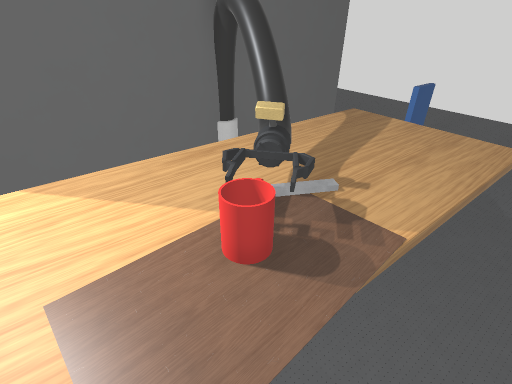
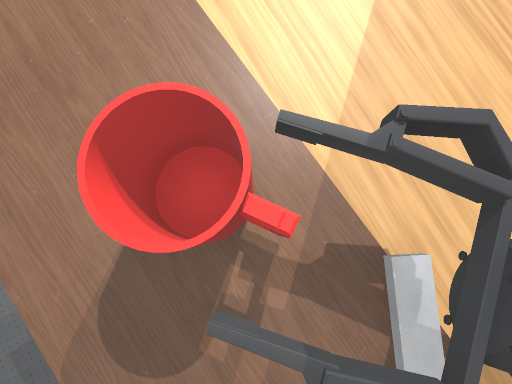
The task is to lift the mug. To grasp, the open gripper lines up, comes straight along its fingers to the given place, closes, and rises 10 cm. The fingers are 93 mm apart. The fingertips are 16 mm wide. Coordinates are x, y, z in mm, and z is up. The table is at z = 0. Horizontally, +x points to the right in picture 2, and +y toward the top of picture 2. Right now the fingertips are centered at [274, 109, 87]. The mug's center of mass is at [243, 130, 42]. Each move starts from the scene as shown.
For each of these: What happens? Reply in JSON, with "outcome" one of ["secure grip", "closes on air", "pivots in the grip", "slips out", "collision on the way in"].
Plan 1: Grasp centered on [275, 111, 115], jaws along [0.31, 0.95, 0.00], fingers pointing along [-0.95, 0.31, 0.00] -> {"outcome": "closes on air"}
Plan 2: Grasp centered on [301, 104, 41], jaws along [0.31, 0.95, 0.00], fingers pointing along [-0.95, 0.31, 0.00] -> {"outcome": "closes on air"}
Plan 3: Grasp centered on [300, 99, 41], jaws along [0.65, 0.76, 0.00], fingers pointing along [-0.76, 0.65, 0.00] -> {"outcome": "collision on the way in"}
